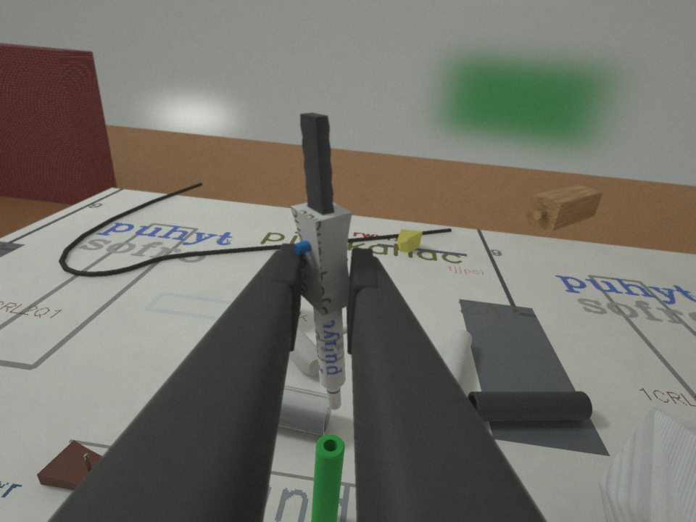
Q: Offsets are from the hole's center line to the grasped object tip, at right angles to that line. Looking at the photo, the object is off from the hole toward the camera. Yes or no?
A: Yes

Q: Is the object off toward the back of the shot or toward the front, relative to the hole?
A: Toward the front

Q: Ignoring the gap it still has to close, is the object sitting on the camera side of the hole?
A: Yes

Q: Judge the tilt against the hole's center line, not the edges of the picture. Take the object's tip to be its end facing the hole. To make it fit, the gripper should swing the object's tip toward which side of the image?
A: Left

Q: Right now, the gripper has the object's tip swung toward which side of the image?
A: Right

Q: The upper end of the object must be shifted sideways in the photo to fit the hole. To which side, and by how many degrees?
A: Right, 6.7°
